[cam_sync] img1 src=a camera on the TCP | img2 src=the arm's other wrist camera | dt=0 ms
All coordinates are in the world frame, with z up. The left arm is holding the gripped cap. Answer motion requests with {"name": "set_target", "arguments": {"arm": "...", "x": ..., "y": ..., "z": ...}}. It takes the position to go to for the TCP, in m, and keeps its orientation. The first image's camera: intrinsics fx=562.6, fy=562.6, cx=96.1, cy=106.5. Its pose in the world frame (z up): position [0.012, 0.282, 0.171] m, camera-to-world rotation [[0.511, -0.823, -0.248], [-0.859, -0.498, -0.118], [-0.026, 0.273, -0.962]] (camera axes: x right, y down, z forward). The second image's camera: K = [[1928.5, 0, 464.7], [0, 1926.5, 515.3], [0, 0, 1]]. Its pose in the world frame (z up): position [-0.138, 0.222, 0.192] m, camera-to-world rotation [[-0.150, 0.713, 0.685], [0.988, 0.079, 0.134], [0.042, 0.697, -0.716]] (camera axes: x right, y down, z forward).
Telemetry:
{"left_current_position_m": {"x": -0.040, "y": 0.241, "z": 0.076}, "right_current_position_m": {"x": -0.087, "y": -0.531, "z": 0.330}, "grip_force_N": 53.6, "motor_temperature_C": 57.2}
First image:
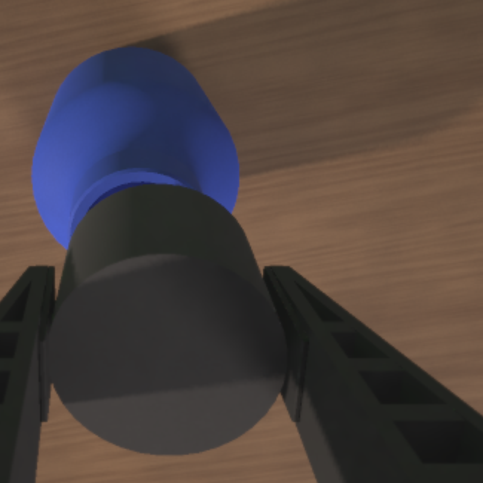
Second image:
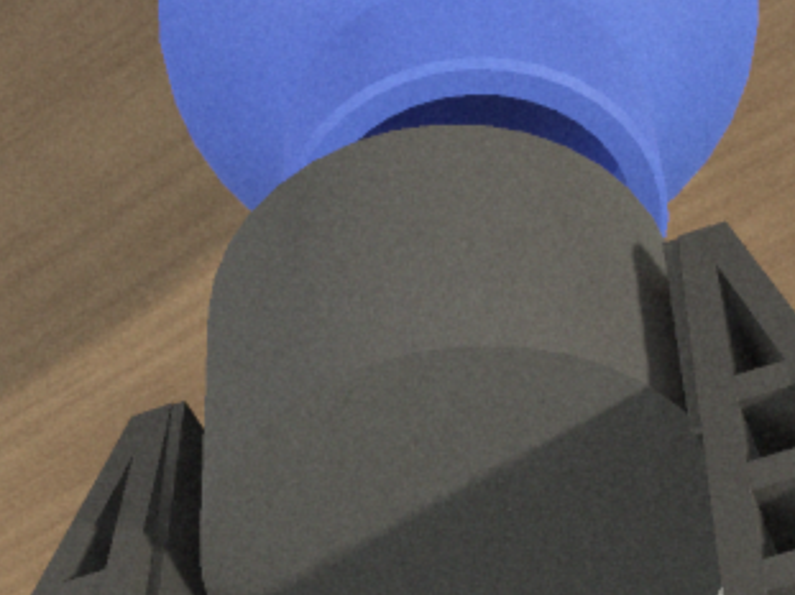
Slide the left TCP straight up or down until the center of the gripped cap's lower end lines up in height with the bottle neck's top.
{"name": "set_target", "arguments": {"arm": "left", "x": -0.040, "y": 0.241, "z": 0.064}}
